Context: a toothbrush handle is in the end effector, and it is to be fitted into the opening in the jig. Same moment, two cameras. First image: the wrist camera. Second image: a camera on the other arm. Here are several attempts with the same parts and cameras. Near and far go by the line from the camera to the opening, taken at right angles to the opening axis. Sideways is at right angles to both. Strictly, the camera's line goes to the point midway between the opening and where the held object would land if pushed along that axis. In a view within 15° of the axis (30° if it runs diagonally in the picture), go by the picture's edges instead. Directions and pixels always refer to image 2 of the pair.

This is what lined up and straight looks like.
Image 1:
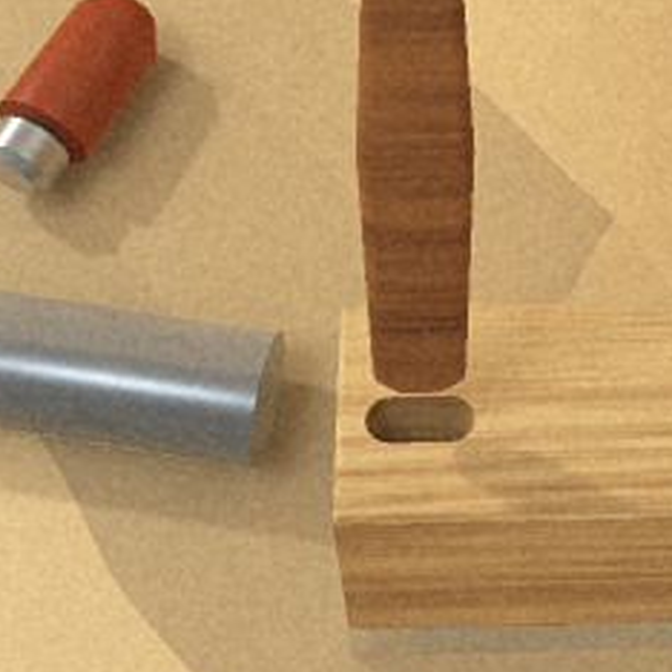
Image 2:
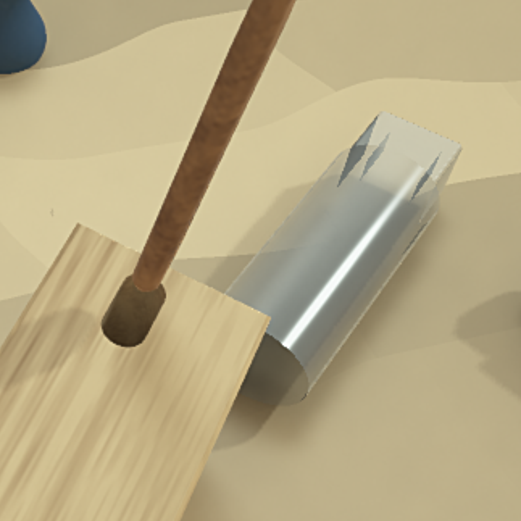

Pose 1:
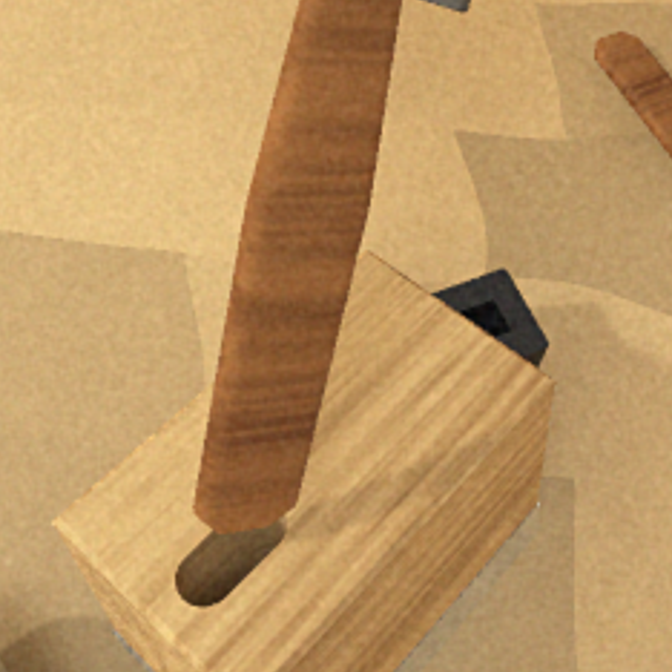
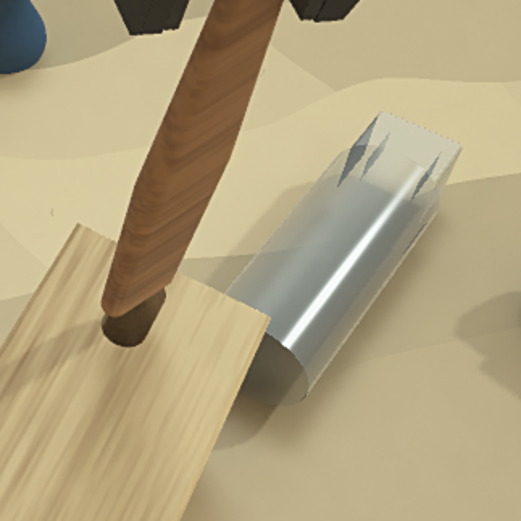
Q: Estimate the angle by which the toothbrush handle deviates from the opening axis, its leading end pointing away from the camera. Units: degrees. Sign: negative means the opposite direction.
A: +21
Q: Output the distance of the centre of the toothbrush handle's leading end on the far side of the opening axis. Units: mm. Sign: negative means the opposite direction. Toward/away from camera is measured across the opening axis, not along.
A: -2.4
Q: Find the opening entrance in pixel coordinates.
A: (134, 309)

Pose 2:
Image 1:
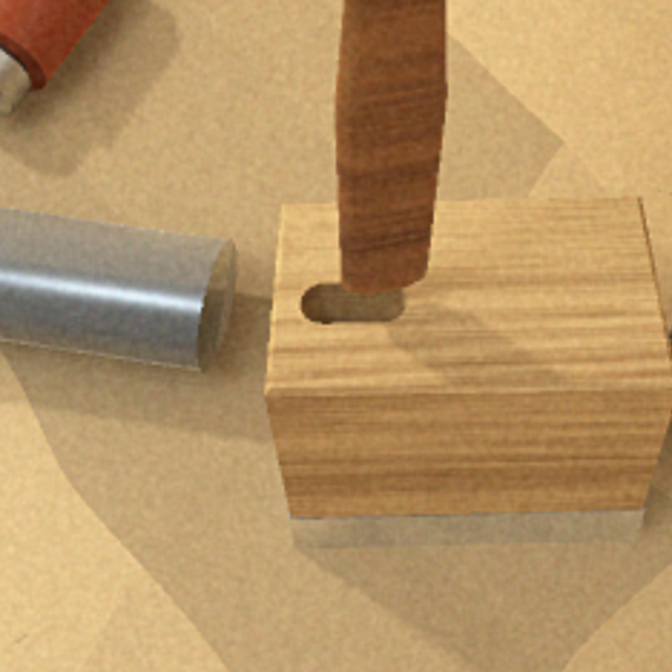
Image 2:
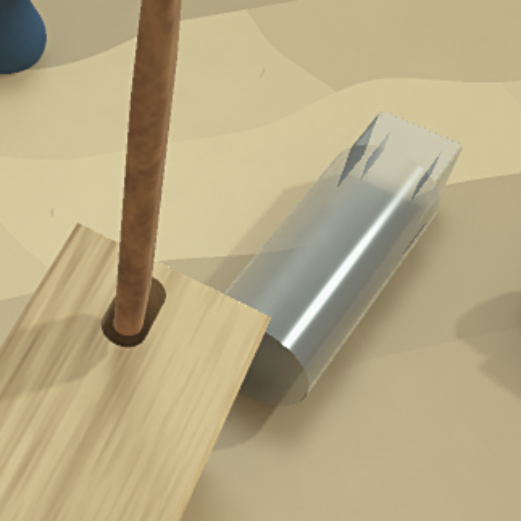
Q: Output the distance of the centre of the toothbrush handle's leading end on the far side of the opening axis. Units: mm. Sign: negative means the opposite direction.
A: -5.6
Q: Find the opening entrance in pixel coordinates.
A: (134, 309)

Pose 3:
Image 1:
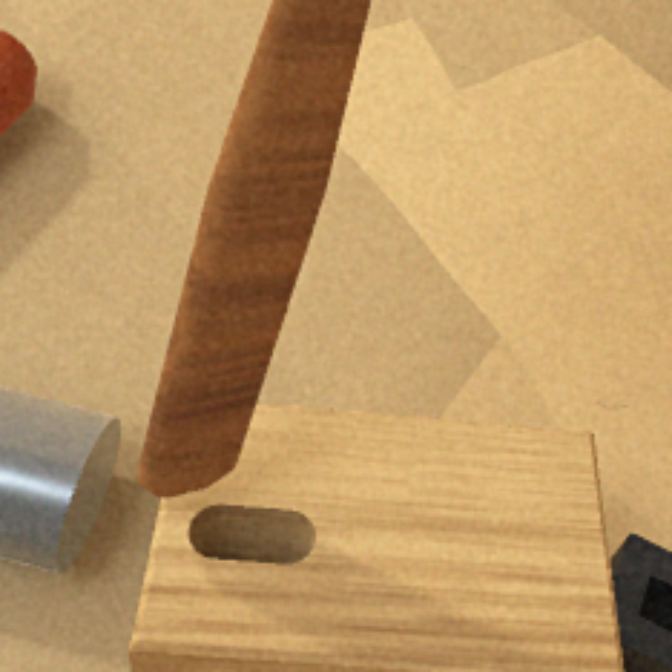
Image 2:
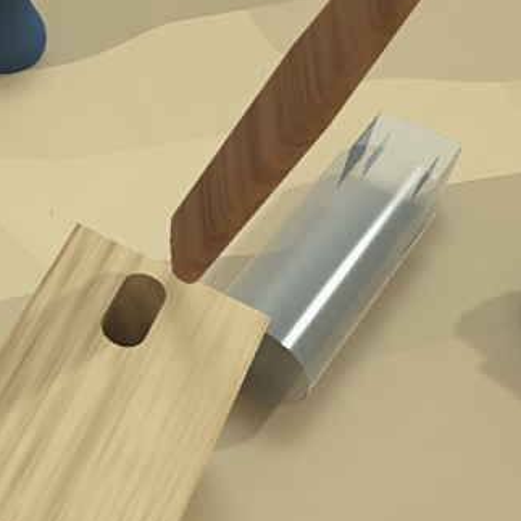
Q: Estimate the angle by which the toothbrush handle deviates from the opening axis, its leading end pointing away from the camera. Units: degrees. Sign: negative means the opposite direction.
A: +10
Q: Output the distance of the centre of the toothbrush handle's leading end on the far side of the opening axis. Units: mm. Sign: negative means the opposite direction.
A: +10.6
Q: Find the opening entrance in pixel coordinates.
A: (134, 309)

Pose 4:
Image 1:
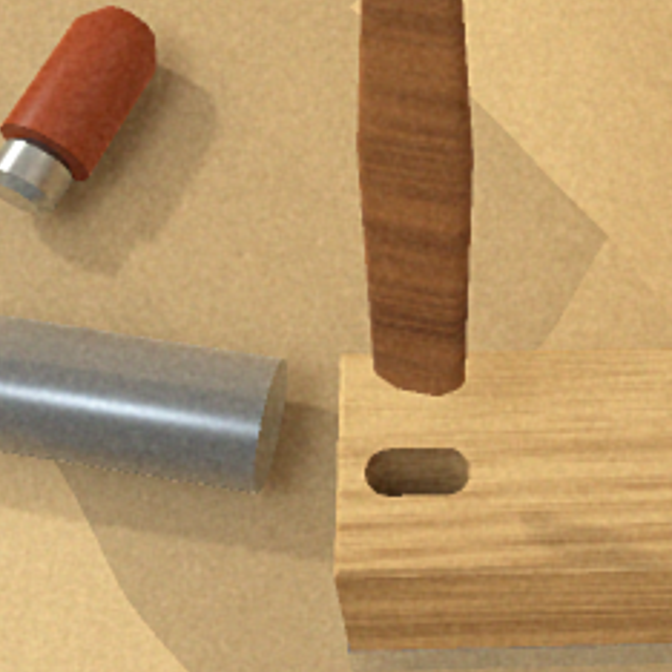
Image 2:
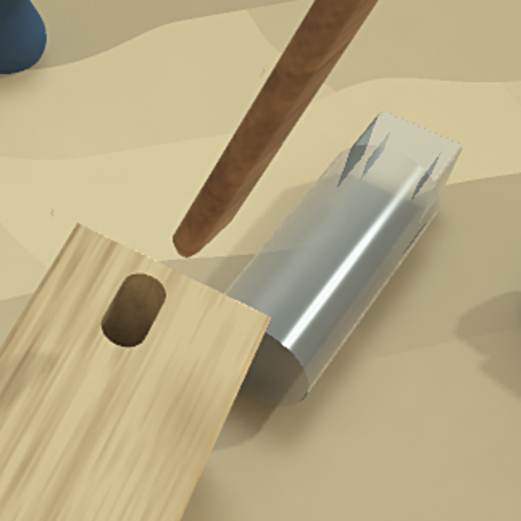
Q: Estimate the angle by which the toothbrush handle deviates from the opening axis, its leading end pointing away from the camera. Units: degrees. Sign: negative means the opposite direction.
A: 0
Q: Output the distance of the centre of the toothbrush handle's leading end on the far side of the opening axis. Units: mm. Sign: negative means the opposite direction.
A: -0.8
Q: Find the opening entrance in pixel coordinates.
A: (134, 309)
